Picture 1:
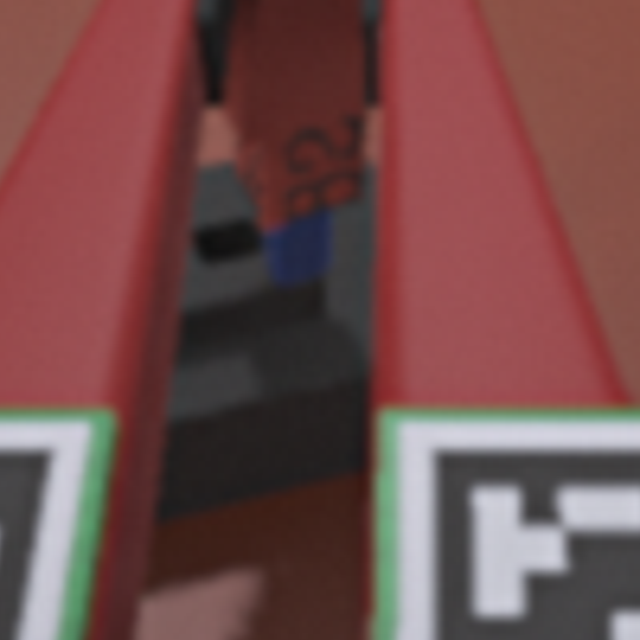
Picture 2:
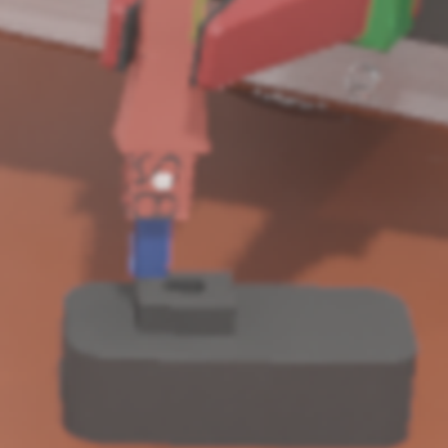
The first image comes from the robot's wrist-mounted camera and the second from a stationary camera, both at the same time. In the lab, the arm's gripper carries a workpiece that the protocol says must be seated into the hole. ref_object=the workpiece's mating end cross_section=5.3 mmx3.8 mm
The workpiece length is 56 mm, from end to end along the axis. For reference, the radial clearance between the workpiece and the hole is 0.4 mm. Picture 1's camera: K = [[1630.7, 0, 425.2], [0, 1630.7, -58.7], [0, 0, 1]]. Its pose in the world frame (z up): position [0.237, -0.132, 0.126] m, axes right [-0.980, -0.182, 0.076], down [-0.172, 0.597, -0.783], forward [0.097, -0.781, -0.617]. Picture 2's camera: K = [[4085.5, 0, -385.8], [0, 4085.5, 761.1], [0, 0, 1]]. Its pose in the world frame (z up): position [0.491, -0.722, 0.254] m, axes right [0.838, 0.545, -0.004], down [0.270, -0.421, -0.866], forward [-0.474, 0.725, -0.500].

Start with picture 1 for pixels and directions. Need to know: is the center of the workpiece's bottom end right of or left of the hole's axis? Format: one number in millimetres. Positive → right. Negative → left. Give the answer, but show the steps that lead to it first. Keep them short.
Lower end at (298, 263), hole at (228, 241)
Gap along the axis ≈ 0.2 mm
Pushed straight in, it lands at (298, 264)
Its miss has a component of 70.2 px right
Scale that way ≈ 11.87 px/mm
Offset = 70.2 / 11.87 = 5.9 mm
Final answer: 5.9
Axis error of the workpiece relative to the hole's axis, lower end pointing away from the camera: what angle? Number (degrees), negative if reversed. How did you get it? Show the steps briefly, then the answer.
If it were straight, the workpiece would be seen about 41° from end-on
It's seen about 40° from end-on
Its back end leans 41 - 40 = 1° toward the camera, so its lower end points away from the camera
Final answer: 1
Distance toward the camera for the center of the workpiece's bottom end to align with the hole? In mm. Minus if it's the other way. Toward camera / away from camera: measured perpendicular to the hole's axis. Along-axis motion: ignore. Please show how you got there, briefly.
Picture 1: lower end at (298, 263), hole at (228, 241)
Picture 2: lower end at (148, 272), hole at (185, 286)
Let g be the gap along the axis, d the offset away from picture 1's camera, and s the offset to the right in picture 1
s ≈ 5.9 mm
In picture 1 it looks -1.9 mm out along the axis: 0.66 g + 0.75 d - 0.02 s = -1.9
In picture 2 it looks 1.6 mm out along the axis: 0.92 g - 0.39 d + 0.07 s = 1.6
Solving: g = 0.2 mm, d = -2.6 mm
Final answer: -2.6
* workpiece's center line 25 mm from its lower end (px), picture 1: (300, 44)
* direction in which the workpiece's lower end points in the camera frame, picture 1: [-0.06, 0.77, 0.63]
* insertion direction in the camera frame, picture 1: [-0.08, 0.78, 0.62]
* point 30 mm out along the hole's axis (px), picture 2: (199, 88)
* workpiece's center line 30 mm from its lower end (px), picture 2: (166, 75)
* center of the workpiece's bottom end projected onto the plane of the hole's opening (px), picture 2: (148, 274)
